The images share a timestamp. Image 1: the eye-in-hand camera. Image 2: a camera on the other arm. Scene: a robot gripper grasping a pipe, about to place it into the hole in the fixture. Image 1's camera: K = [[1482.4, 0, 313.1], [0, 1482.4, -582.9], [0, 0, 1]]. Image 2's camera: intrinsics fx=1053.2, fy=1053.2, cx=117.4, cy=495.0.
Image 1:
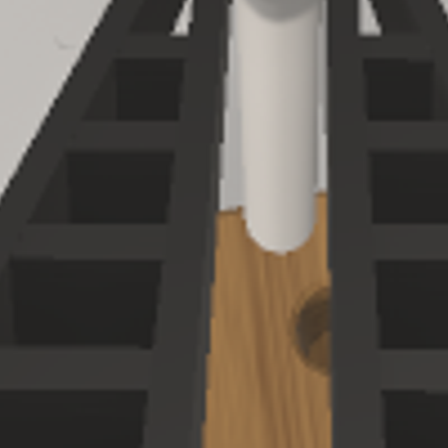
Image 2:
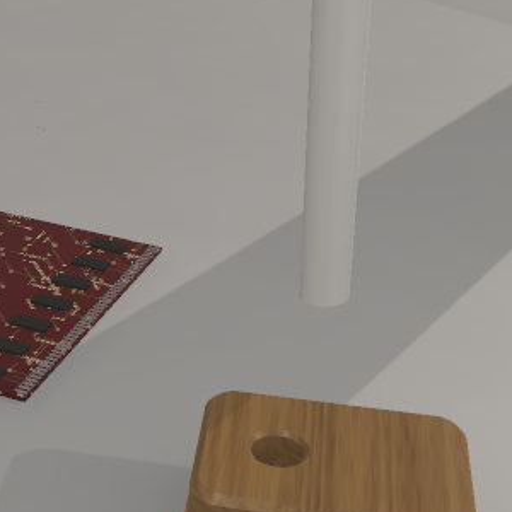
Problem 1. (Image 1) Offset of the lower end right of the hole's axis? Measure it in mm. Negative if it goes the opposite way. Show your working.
Lower end at (280, 214), hole at (335, 324)
Gap along the axis ≈ 37.0 mm
Pushed straight in, it lands at (307, 328)
Its miss has a component of 28.0 px left
Scale that way ≈ 6.97 px/mm
Offset = 28.0 / 6.97 = 4.0 mm
Answer: -4.0

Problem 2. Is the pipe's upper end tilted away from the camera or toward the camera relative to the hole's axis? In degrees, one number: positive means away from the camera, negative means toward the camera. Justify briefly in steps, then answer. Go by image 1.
If it were straight, the pipe would be seen about 24° from end-on
It's seen about 23° from end-on
Its upper end leans 24 - 23 = 1° toward the camera, so its lower end points away from the camera
Answer: -1

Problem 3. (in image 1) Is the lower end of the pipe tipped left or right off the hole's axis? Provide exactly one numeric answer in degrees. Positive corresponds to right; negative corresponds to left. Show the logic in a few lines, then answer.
Lower end at (280, 214)
30 mm back along its center line: (279, 100)
If it were straight, that would be at (253, 99)
The difference has a component of 25.6 px right
At about 8.63 px/mm, that's 25.6 / 8.63 = 3.0 mm
Its upper end leans asin(3.0 / 30) = 6° that way, so its lower end points left
Answer: -6
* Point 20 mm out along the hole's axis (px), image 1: (323, 266)
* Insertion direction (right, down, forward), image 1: [0.09, 0.78, 0.62]
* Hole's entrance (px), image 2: (278, 447)
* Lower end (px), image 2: (324, 295)
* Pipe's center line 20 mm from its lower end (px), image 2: (330, 193)
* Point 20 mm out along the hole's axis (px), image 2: (290, 368)
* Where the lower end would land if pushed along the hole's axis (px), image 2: (297, 451)
